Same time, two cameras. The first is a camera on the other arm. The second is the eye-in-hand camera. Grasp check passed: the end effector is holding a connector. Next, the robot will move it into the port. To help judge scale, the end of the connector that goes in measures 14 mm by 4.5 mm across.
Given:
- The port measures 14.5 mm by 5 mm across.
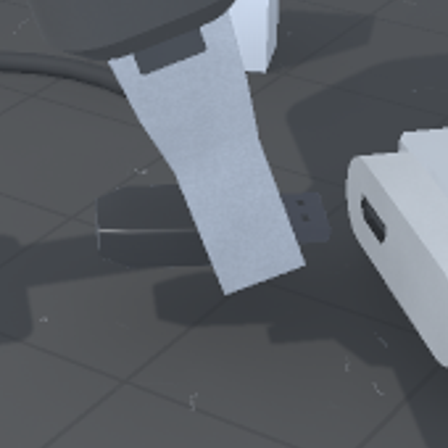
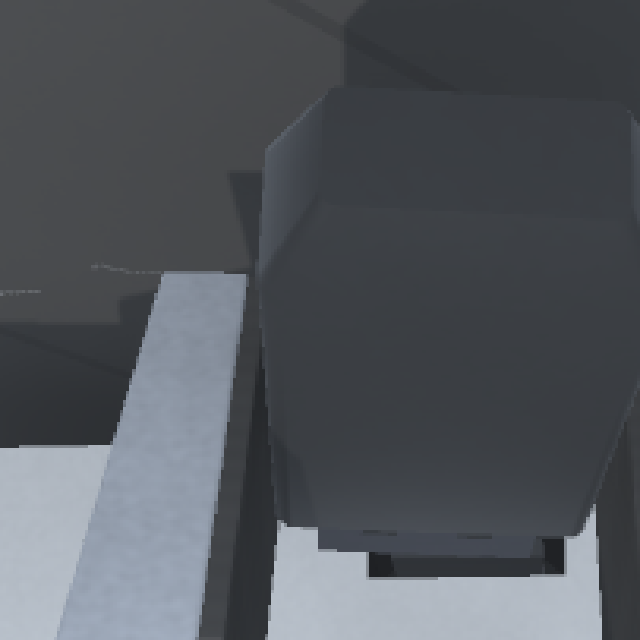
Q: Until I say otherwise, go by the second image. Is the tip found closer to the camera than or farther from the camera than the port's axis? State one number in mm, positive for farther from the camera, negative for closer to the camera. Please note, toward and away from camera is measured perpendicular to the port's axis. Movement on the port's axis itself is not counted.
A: -2.1
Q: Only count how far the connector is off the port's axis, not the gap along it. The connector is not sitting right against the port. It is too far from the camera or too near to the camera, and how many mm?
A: Too near to the camera, by 2.1 mm.
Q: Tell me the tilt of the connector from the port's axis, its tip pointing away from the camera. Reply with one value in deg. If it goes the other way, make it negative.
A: +1.9
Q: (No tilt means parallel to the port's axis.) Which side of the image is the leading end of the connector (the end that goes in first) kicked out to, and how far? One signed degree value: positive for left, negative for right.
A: 7.9°
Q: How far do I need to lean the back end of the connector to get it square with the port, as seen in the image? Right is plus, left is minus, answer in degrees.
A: -7.9°
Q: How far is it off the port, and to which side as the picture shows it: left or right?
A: 2.5 mm to the left
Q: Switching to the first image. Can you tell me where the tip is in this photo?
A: [324, 219]
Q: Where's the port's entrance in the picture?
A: [373, 220]
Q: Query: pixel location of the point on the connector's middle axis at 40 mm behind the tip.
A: [119, 226]
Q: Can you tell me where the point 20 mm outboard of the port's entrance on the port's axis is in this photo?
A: [275, 231]
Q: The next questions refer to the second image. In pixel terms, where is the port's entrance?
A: [466, 545]
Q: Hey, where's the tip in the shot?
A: [424, 524]
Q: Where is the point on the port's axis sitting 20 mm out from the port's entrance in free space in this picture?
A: [444, 431]
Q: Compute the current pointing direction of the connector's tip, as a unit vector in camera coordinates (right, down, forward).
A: [-0.07, 0.37, 0.93]
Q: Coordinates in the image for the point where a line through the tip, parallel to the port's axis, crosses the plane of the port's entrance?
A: [438, 578]
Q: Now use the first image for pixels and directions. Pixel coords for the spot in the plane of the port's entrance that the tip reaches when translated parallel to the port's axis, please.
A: [377, 214]
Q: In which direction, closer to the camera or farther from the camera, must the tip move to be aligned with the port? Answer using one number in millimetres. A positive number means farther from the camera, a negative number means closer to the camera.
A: +3.0
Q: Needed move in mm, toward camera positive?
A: -3.0 mm
